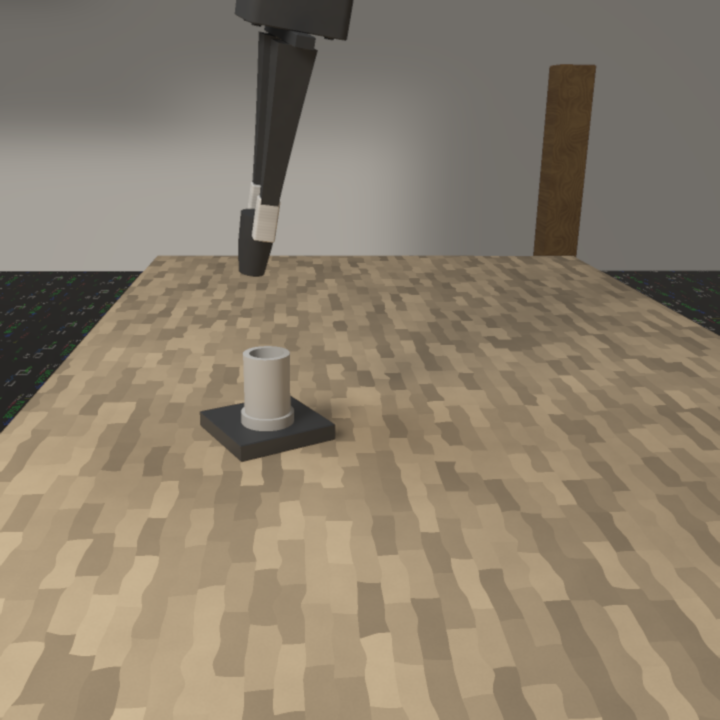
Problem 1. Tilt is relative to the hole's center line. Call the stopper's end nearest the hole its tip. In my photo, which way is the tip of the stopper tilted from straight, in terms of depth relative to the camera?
Away from the camera

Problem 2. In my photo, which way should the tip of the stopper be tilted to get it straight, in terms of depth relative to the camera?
Toward the camera

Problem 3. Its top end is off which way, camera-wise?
Toward the camera.

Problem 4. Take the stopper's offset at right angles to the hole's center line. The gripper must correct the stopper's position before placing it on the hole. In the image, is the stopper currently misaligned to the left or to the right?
To the left

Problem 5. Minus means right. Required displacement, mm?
-7.3 mm

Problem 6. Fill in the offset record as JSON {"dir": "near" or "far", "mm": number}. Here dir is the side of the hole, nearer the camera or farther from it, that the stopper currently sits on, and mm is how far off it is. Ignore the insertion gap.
{"dir": "far", "mm": 16.1}

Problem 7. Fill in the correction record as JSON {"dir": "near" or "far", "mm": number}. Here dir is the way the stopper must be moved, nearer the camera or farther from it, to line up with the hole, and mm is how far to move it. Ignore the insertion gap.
{"dir": "near", "mm": 16.1}

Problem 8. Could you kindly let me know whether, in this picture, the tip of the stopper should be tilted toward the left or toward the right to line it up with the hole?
The tip should be tilted toward the right.

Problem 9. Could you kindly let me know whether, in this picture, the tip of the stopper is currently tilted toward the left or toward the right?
The tip is tilted toward the left.

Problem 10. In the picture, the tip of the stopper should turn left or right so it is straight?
right
